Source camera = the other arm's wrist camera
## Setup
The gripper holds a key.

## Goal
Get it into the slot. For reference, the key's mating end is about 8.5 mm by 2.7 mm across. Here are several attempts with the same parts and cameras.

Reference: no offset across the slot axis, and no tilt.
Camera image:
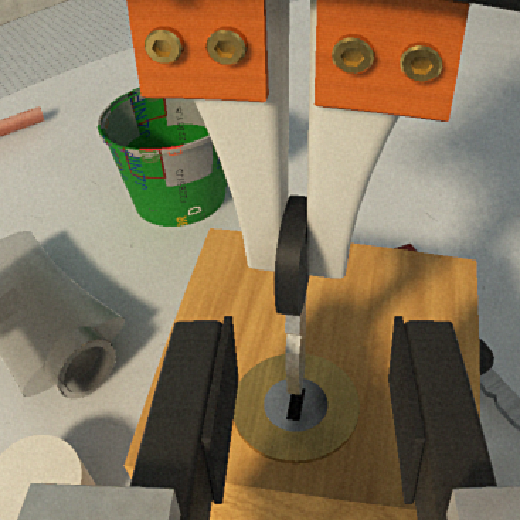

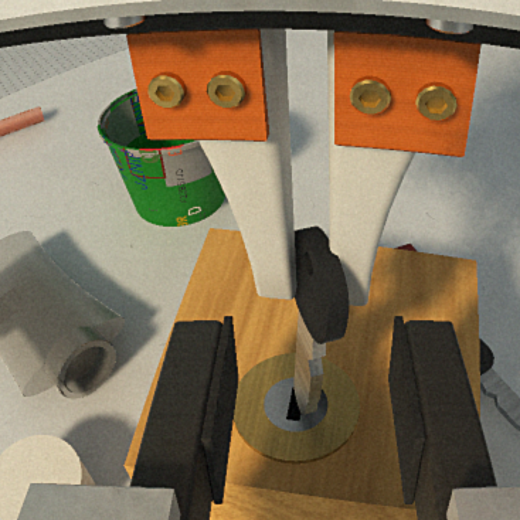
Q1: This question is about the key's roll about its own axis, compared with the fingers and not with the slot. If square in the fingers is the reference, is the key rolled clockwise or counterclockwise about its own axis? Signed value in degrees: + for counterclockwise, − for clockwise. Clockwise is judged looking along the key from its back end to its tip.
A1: 29
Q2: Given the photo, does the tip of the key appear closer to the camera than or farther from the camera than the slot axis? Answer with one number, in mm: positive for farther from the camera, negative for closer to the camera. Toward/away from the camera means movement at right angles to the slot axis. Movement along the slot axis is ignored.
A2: -1.1
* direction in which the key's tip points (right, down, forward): [-0.06, 0.57, 0.82]

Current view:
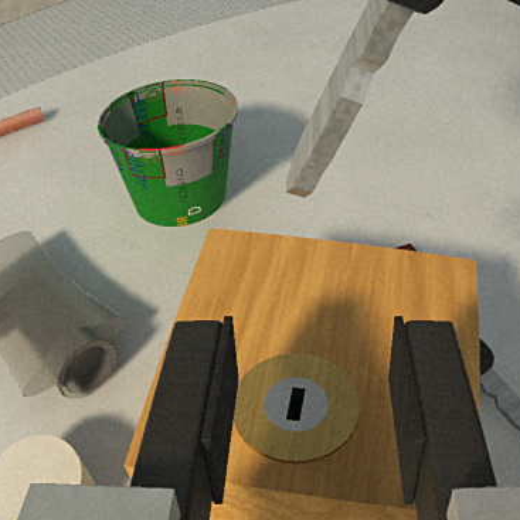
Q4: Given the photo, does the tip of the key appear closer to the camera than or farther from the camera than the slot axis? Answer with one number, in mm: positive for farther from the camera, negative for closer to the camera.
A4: -9.4
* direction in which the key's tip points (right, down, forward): [-0.36, 0.47, 0.81]

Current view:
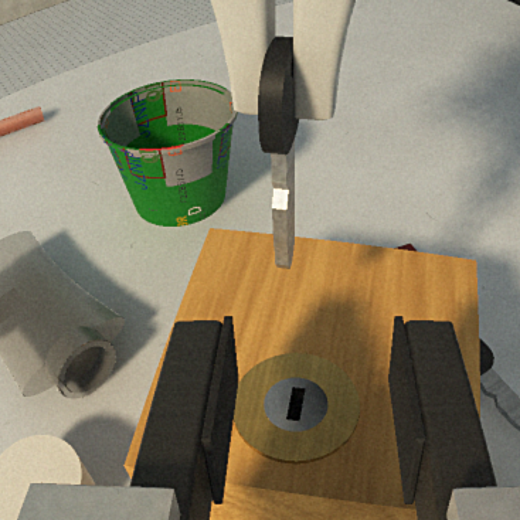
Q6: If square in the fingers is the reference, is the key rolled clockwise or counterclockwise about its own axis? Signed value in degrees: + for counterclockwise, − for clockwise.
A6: 0
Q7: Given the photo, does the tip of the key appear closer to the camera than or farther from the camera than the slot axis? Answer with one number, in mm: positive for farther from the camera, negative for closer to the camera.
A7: 17.0
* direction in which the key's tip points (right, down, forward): [-0.02, 0.57, 0.82]

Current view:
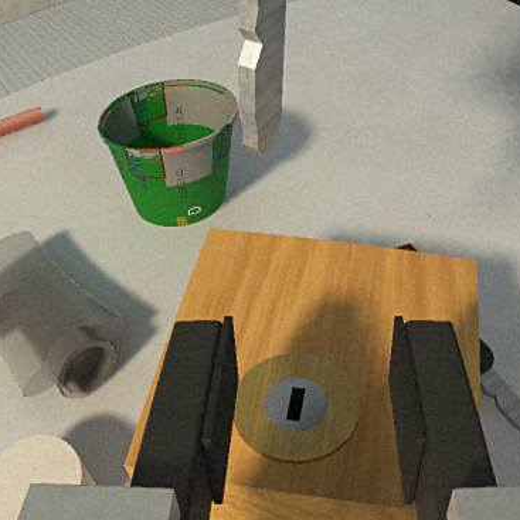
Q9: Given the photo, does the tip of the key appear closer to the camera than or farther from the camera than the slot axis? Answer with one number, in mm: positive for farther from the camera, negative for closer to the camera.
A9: 9.2
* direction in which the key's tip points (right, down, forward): [-0.07, 0.48, 0.87]

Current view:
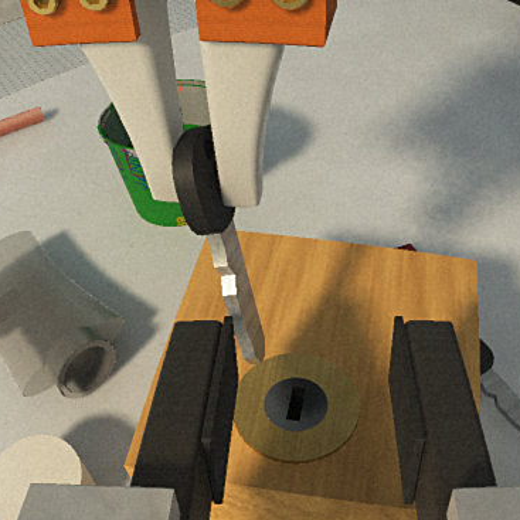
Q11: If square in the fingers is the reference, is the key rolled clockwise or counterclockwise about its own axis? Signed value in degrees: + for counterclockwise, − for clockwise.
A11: -2
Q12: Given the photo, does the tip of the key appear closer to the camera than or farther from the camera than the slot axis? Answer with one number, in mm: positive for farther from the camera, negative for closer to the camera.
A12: 1.8
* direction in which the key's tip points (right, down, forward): [0.18, 0.79, 0.59]

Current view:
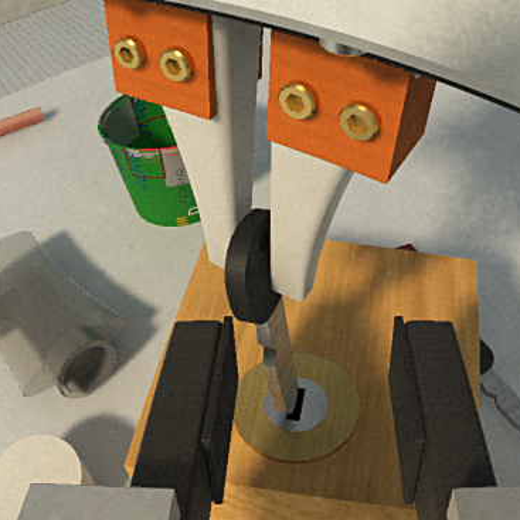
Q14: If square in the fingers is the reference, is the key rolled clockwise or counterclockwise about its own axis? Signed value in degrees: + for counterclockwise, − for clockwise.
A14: 9
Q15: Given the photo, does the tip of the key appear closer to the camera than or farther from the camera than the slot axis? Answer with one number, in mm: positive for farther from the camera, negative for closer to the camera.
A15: -2.3
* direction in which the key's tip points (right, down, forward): [0.10, 0.65, 0.75]

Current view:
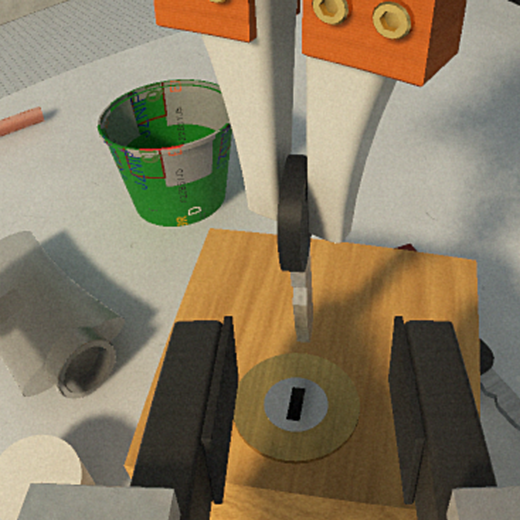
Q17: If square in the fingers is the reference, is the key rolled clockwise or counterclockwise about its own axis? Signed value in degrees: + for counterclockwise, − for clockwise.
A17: 23
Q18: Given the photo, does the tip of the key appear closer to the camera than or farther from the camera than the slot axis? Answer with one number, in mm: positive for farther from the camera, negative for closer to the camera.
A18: 11.4
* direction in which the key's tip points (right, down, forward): [0.02, 0.47, 0.88]
